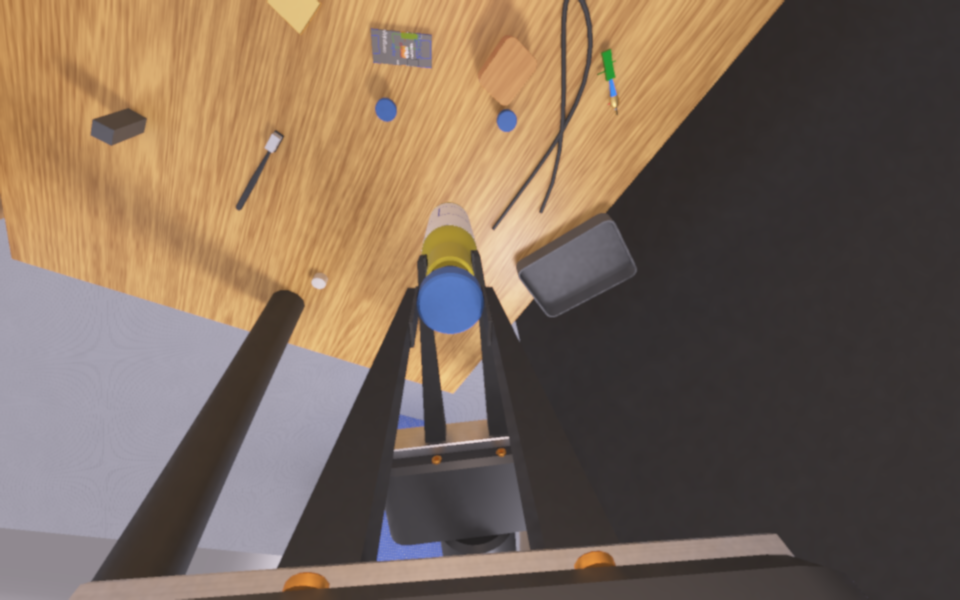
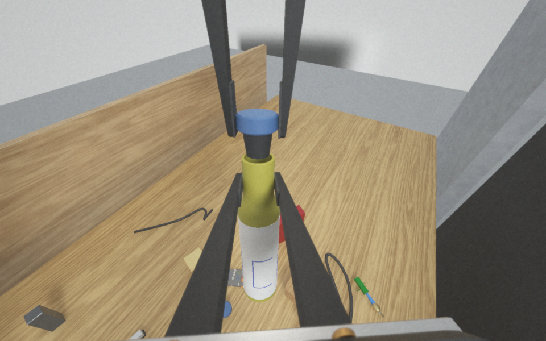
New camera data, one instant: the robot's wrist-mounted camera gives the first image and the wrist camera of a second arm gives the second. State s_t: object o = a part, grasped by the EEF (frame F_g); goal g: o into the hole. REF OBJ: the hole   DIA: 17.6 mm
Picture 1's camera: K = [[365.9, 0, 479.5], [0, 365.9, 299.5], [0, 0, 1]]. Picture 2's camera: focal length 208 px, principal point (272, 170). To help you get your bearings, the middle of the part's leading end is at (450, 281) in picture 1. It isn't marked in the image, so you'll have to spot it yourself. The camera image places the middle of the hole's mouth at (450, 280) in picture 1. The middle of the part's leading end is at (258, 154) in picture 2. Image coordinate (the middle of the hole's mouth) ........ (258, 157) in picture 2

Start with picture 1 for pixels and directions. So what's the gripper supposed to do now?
It's lined up and straight, so push it straight in.
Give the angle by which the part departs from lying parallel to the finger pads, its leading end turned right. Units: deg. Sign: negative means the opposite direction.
0
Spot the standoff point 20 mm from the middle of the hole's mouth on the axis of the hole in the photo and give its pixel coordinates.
(450, 298)
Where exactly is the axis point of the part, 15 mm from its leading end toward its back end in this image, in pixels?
(450, 294)
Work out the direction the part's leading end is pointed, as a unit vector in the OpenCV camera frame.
[-0.08, -0.39, 0.92]
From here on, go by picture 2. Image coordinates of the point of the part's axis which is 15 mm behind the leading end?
(257, 130)
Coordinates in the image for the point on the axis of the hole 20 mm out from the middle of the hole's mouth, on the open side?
(257, 125)
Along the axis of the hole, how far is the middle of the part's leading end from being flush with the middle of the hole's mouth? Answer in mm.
2 mm
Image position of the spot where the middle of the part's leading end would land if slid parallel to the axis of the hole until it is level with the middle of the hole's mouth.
(258, 157)
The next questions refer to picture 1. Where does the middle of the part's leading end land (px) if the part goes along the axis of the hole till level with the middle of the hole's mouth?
(450, 280)
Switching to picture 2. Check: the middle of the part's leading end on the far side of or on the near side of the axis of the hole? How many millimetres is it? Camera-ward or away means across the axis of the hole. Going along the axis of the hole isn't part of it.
0 mm
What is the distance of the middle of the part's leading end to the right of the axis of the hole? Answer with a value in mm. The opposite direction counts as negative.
0
